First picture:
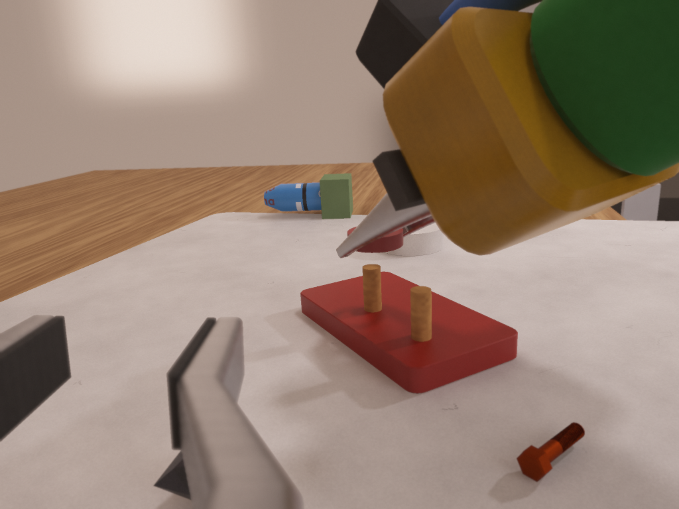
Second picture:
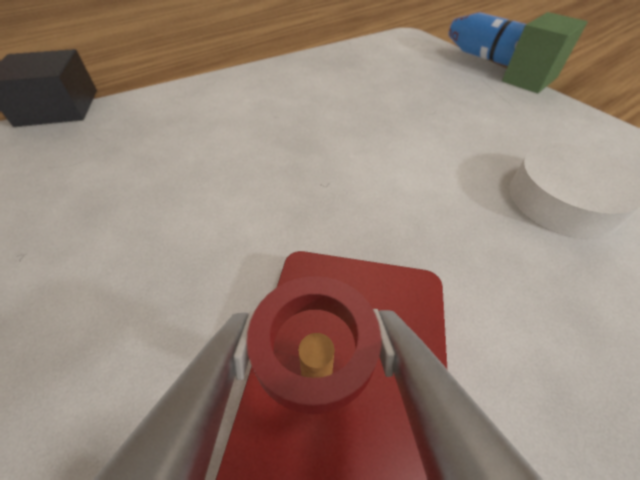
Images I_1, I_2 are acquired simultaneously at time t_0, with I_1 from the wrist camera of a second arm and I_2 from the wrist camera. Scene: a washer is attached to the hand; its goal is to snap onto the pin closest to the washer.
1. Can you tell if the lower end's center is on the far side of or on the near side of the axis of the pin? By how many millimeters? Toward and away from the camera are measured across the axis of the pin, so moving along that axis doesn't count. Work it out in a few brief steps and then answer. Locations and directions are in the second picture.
The second picture: lower end at [314, 346], pin at [316, 349]
The first picture: lower end at [375, 245], pin at [371, 266]
Let g be the gap along the axis, d the offset away from the second picture's camera, and s the offset to the right in the second picture
s ≈ -0.4 mm
In the second picture it looks 0.6 mm out along the axis: 0.37 g + 0.93 d + 0.01 s = 0.6
In the first picture it looks 9.3 mm out along the axis: 0.95 g + 0.23 d + 0.21 s = 9.3
Solving: g = 10.8 mm, d = -3.6 mm
Answer: near side, 3.6 mm
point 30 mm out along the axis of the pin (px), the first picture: [368, 200]
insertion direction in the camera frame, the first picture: [0.05, 0.96, 0.29]
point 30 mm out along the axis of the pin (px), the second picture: [316, 275]
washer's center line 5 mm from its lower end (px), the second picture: [314, 335]
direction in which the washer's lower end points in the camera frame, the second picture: [0.00, 0.64, 0.77]
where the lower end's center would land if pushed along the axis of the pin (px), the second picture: [314, 366]
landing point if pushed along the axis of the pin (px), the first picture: [376, 268]
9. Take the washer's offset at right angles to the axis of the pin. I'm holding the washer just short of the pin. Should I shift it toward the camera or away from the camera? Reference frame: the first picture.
I should shift it away from the camera.
